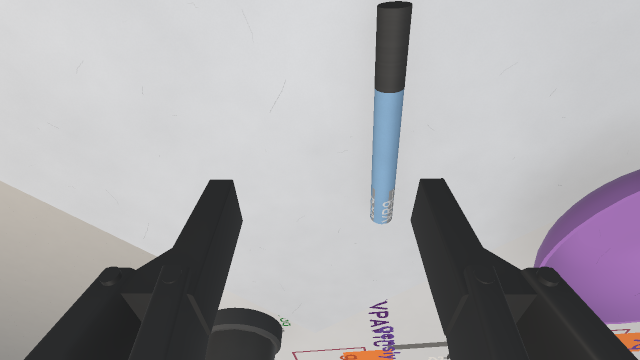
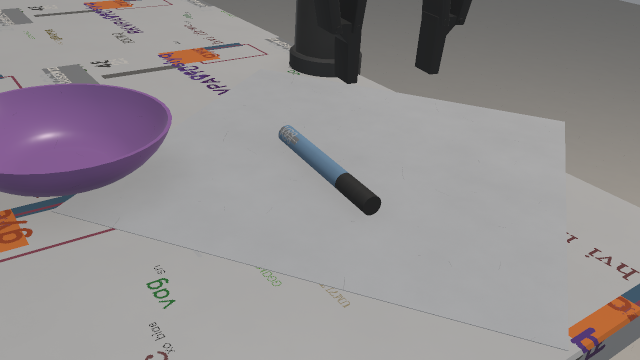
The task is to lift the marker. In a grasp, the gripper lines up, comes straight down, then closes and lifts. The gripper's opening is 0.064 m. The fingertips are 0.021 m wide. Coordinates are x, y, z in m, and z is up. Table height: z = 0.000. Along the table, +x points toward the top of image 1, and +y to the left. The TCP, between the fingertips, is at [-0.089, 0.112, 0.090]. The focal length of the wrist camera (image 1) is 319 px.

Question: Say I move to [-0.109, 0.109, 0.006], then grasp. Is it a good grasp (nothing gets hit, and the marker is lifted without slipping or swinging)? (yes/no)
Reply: no
